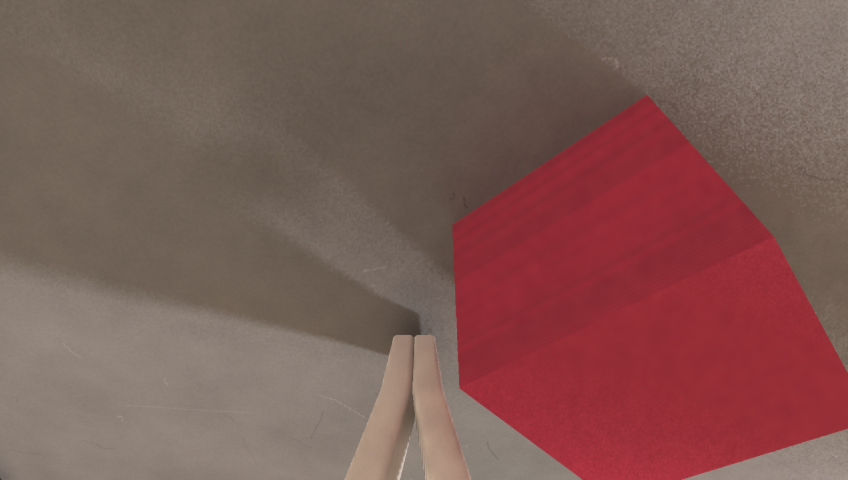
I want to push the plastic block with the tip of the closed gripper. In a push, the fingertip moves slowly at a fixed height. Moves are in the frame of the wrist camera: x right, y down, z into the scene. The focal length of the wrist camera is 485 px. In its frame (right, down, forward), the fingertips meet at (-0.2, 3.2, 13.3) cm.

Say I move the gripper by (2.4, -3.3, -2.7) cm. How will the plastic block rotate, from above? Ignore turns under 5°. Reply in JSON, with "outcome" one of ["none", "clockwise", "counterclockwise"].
{"outcome": "clockwise"}
